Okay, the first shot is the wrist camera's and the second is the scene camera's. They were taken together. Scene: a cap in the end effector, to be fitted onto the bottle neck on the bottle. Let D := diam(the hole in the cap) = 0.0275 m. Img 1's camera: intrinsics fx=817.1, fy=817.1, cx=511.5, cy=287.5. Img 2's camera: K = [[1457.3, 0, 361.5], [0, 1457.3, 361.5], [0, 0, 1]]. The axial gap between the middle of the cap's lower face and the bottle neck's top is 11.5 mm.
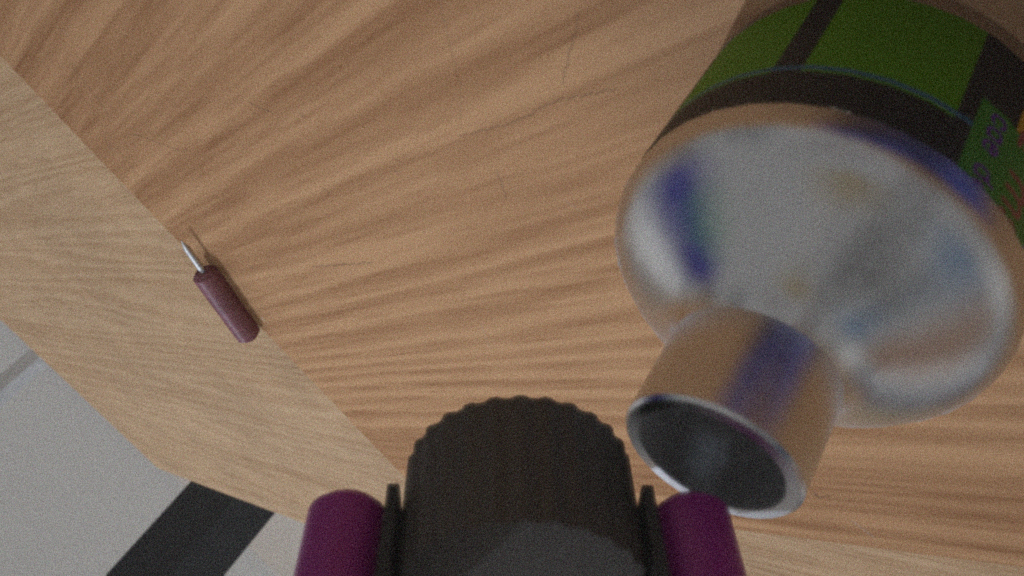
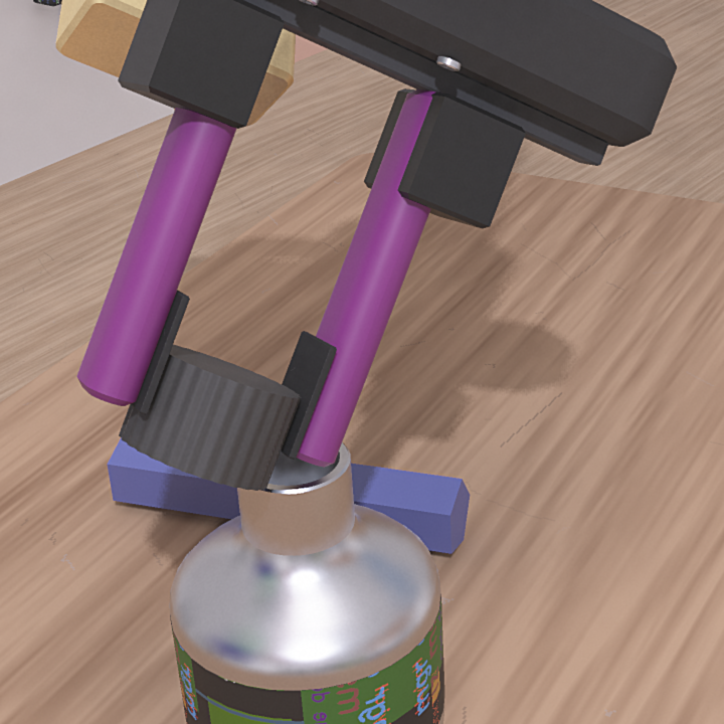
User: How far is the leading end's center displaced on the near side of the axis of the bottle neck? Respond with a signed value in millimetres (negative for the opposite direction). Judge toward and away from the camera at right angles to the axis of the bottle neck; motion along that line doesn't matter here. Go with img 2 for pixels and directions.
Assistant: 13.9

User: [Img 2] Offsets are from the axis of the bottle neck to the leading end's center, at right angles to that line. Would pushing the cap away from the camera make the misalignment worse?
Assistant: No

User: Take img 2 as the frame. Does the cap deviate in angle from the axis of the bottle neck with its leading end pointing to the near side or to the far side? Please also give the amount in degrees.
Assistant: near side, 22 deg

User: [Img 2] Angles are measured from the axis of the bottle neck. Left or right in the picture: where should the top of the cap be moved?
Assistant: Left

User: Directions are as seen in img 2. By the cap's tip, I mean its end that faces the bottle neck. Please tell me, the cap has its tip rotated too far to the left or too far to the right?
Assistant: Too far to the left.
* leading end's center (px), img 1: (518, 474)
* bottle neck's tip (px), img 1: (709, 461)
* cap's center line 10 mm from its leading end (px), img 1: (520, 530)
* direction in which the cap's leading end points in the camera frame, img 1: [-0.01, -0.61, 0.79]
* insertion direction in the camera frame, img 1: [0.51, -0.67, 0.53]
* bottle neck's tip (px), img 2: (292, 458)
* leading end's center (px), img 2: (193, 460)
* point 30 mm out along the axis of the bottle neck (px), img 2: (281, 342)
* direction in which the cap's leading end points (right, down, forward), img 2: [-0.36, 0.93, 0.07]
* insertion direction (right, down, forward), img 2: [0.06, 0.87, 0.49]
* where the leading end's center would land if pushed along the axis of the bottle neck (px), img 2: (199, 504)
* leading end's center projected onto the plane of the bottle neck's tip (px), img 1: (555, 416)

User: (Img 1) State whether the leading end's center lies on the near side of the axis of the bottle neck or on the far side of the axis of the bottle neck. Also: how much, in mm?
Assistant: far side, 12.6 mm

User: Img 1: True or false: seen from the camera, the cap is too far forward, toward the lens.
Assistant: False
